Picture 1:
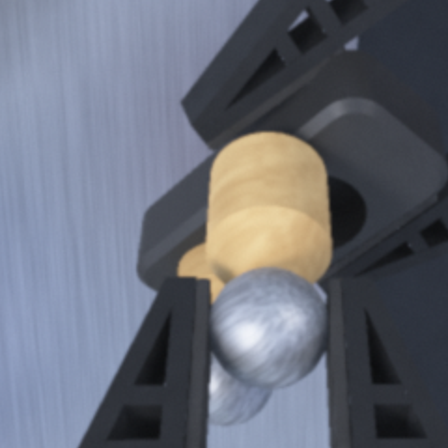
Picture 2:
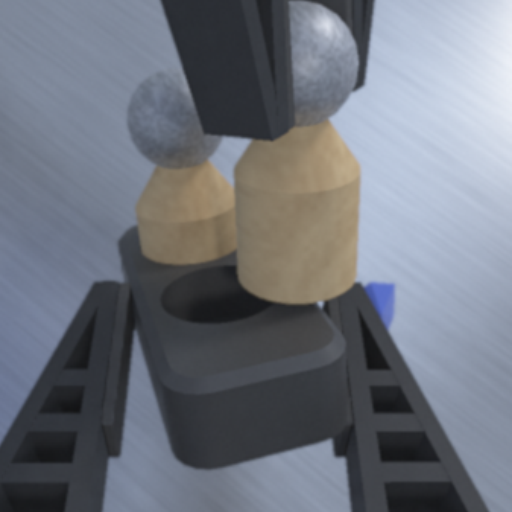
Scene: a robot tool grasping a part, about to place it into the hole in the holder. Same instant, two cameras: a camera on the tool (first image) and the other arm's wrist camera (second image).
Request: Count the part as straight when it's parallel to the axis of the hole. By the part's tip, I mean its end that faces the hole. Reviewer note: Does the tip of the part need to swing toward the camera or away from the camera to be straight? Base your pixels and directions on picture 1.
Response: The tip needs to swing 3° toward the camera.
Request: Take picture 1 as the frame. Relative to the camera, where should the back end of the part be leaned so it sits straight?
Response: Away from the camera
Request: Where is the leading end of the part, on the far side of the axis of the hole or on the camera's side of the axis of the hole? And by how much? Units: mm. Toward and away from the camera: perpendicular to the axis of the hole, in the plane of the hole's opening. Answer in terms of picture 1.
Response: 11.3 mm to the camera's side
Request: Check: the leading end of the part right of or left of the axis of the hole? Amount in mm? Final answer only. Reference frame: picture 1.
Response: 7.8 mm left
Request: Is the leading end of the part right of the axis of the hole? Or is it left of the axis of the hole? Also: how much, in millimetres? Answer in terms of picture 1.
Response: 7.8 mm left
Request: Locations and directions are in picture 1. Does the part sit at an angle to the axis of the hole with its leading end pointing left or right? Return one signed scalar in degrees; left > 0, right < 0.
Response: 0
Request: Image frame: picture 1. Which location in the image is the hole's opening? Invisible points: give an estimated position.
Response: (311, 215)
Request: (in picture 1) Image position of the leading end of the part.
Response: (268, 178)
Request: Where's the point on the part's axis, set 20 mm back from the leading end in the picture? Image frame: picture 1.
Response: (268, 254)
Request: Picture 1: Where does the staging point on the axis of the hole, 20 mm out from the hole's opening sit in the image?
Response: (314, 294)
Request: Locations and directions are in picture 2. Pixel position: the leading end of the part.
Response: (297, 274)
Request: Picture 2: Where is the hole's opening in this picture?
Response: (220, 292)
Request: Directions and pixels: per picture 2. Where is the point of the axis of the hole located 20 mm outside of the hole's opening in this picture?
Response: (208, 185)
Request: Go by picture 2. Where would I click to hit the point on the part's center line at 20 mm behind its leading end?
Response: (296, 166)
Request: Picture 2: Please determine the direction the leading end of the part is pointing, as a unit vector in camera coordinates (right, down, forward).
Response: [0.04, 0.87, 0.49]
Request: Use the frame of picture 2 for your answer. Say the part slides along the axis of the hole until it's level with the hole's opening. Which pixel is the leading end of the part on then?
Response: (297, 283)
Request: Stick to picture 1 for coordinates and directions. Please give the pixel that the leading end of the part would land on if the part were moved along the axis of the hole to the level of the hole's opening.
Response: (268, 171)
